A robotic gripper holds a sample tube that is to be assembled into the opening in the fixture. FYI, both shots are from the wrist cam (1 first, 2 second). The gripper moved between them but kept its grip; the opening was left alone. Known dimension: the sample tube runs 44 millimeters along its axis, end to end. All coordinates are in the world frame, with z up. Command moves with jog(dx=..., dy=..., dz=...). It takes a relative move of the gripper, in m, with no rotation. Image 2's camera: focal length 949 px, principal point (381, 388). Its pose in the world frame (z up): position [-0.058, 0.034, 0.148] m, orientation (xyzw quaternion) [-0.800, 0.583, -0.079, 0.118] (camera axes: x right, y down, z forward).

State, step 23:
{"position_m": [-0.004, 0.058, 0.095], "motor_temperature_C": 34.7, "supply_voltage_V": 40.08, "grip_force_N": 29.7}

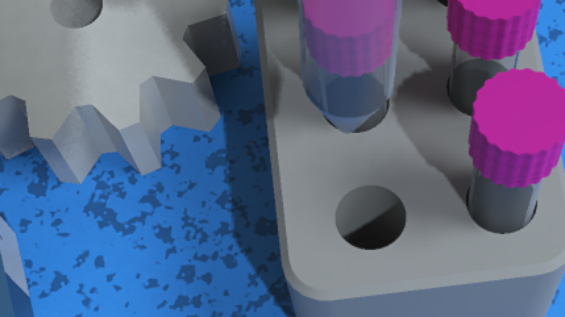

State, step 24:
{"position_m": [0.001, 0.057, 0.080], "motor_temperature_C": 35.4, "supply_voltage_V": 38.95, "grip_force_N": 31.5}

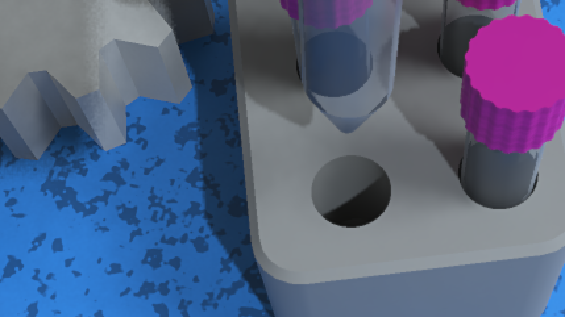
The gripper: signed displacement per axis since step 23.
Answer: [0.005, -0.001, -0.015]
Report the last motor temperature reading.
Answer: 35.4 C
